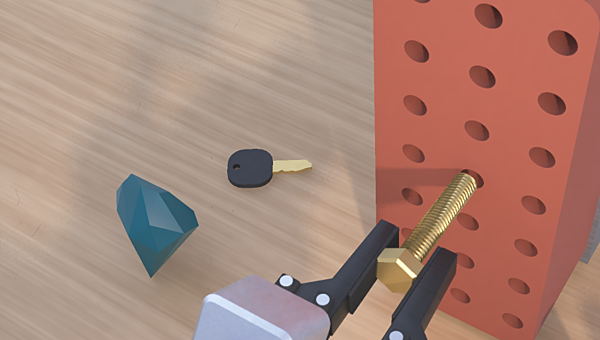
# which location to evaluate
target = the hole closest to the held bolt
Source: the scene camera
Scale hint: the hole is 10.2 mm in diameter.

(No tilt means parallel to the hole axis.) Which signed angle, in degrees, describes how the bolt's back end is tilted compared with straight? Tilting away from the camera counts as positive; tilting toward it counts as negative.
-10°
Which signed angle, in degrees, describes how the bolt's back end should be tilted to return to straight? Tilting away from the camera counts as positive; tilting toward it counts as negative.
+10°
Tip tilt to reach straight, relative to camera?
10° toward the camera.
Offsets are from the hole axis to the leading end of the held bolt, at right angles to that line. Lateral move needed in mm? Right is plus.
1.2 mm
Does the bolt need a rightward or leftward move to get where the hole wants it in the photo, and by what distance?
Rightward, 1.2 mm
